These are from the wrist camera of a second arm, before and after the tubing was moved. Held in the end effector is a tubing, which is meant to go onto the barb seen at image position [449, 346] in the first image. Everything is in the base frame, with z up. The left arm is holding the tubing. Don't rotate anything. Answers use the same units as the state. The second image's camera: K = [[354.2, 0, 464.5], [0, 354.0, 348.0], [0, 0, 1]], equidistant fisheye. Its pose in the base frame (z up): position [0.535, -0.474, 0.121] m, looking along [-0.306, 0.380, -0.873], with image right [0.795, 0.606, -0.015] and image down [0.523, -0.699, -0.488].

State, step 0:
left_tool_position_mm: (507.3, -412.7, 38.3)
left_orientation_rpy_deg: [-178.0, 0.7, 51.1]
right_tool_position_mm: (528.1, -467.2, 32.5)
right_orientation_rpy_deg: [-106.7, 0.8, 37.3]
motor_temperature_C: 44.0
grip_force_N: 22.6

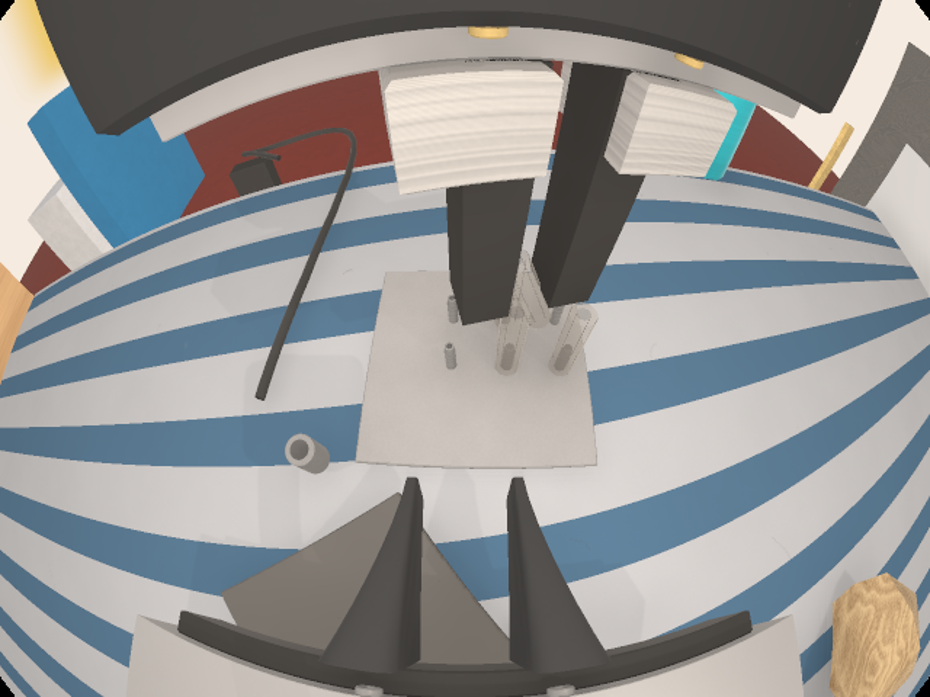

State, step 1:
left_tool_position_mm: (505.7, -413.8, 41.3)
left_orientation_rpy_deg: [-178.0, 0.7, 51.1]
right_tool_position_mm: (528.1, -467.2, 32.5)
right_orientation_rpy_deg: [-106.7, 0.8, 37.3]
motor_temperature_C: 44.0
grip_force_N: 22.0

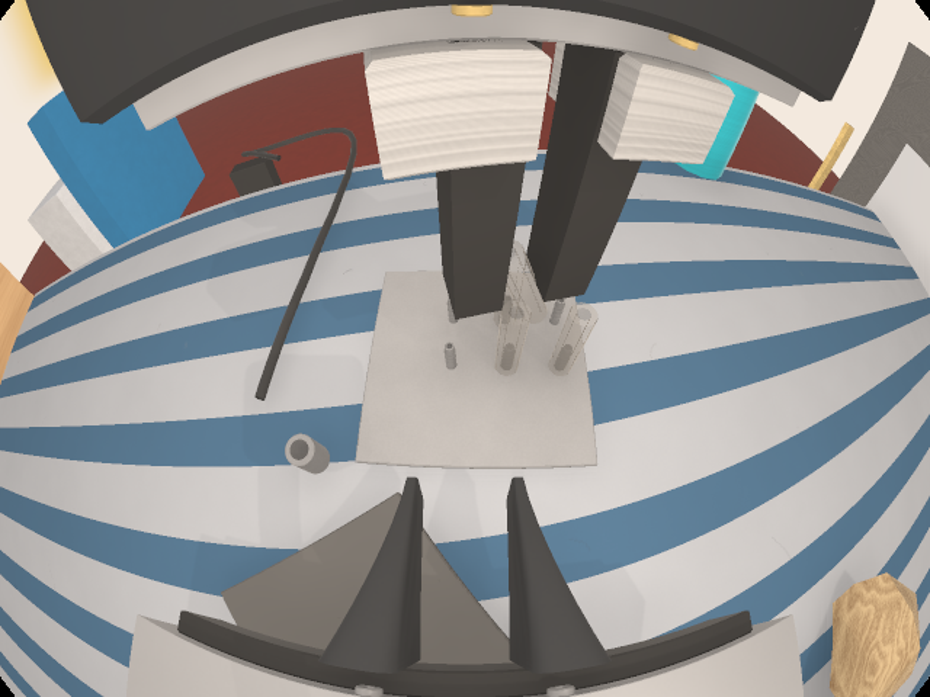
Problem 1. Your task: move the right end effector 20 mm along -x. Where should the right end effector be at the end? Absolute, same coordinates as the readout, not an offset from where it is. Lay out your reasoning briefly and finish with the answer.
Now at (528.1, -467.2, 32.5)
Move by (-20.0, 0.0, 0.0)
x: 528.1 - 20.0 = 508.1
y: -467.2 + 0.0 = -467.2
z: 32.5 + 0.0 = 32.5
So: (508.1, -467.2, 32.5)
